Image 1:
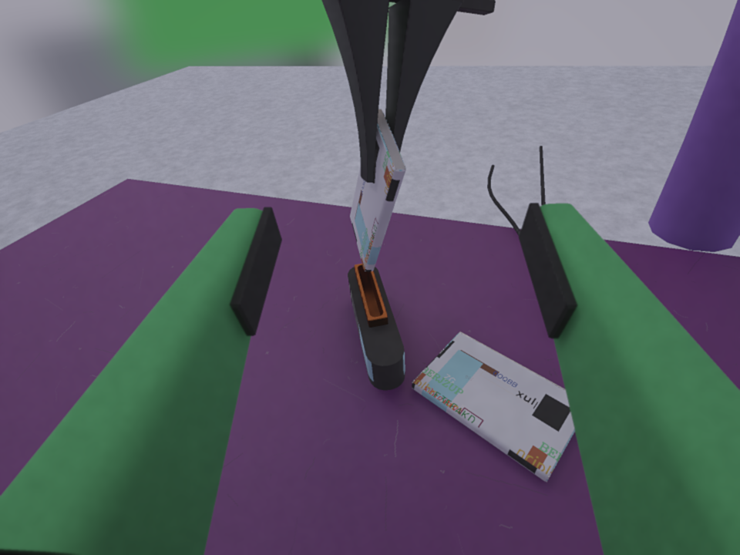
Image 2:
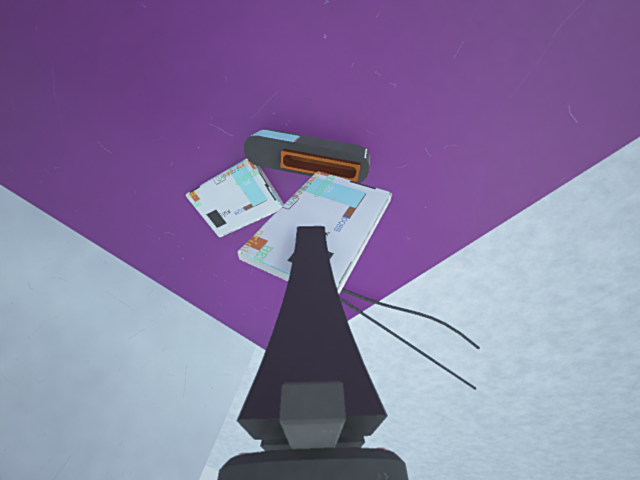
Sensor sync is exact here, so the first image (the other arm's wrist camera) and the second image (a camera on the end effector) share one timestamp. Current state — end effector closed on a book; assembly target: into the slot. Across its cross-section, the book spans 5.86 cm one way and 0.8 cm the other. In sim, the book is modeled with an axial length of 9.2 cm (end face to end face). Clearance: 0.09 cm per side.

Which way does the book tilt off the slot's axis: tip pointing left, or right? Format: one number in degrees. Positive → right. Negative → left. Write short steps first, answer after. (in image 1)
Tip at (361, 241)
50 mm back along its center line: (374, 192)
If it were straight, that would be at (354, 181)
The difference has a component of 17.9 px right
At about 1.48 px/mm, that's 17.9 / 1.48 = 12.1 mm
Its back end leans asin(12.1 / 50) = 14° that way, so its tip points left
Answer: -14
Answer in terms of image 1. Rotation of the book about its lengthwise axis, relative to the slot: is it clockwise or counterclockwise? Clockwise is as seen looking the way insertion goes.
Counterclockwise
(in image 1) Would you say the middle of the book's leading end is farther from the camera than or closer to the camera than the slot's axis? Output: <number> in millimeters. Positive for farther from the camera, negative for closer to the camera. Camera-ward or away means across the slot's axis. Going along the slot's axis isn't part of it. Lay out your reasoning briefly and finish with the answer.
Image 1: tip at (361, 241), slot at (369, 288)
Image 2: tip at (351, 185), slot at (319, 166)
Let g be the gap along the axis, d the offset away from image 1's camera, and s the offset to the right in image 1
s ≈ -2.4 mm
In image 1 it looks 36.4 mm out along the axis: 0.75 g + 0.66 d = 36.4
In image 2 it looks 27.1 mm across the axis (right is positive): 0.96 d + 0.26 s = 27.1
Solving: g = 23.1 mm, d = 28.9 mm
Answer: 28.9
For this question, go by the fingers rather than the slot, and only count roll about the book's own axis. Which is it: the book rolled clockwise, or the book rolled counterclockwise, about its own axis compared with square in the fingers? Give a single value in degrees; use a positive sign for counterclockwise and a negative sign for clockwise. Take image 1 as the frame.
0
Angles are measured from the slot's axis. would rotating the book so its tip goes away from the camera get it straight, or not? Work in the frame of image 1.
no
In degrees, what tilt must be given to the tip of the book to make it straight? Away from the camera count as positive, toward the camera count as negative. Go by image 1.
-15°
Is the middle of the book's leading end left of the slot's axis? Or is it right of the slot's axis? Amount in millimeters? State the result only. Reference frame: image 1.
Left, 2.4 mm
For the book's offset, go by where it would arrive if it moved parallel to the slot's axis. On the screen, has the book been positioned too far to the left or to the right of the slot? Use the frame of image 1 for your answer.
It has been positioned too far to the left.
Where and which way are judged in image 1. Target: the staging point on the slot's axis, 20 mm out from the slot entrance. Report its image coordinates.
(367, 267)
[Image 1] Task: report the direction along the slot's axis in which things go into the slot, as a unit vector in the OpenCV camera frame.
[0.08, 0.76, 0.64]
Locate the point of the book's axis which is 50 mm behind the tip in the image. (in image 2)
(320, 226)
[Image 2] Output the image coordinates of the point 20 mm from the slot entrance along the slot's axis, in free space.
(314, 175)
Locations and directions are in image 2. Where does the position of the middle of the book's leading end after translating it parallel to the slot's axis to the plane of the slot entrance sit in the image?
(354, 174)
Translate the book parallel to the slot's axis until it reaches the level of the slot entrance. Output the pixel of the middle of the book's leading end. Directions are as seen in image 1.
(363, 265)
